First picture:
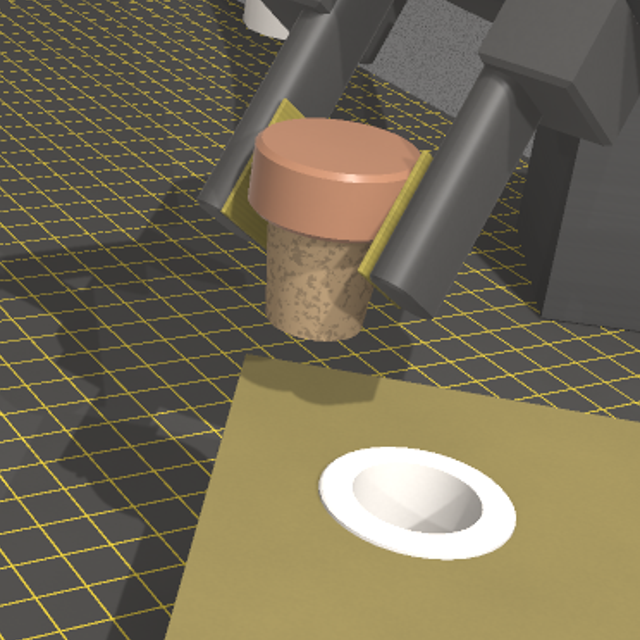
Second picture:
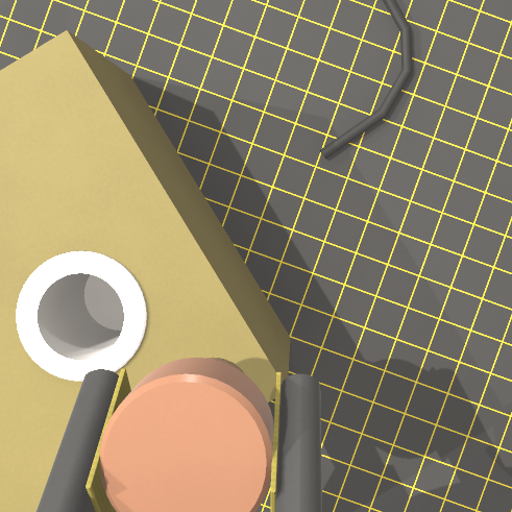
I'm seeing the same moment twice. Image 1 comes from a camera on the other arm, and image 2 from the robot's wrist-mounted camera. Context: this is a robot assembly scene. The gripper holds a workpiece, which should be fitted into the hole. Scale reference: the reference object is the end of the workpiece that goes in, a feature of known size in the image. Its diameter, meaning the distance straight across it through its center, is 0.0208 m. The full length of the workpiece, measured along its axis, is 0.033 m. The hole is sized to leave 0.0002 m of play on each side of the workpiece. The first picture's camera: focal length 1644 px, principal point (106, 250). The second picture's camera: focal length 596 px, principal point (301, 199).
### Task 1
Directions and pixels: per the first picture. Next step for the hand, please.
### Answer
Shift the workpiece 22 mm to the right and 30 mm toward the viewer. Then slide it straight in.
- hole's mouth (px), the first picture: (417, 496)
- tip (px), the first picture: (313, 318)
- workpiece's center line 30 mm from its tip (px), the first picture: (338, 161)
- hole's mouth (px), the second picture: (80, 316)
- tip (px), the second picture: (213, 396)
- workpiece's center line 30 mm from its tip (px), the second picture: (188, 455)
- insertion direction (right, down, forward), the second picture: [0.00, -0.01, 1.00]
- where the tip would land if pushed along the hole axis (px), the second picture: (221, 376)
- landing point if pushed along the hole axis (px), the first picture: (302, 387)
